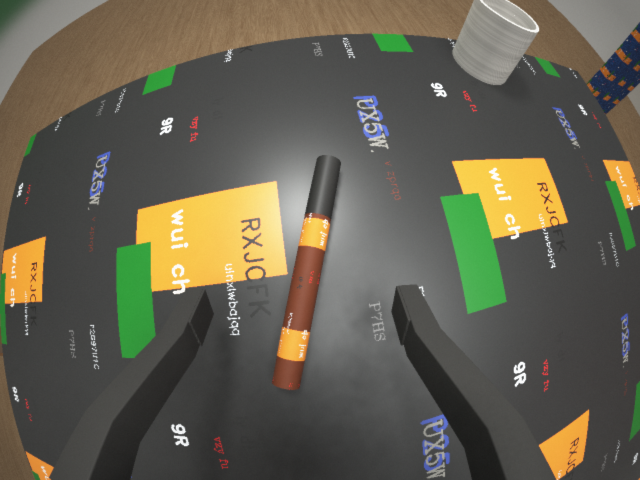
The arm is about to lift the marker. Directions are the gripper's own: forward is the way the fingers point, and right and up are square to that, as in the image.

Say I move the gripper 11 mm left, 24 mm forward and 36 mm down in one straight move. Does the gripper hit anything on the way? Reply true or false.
true
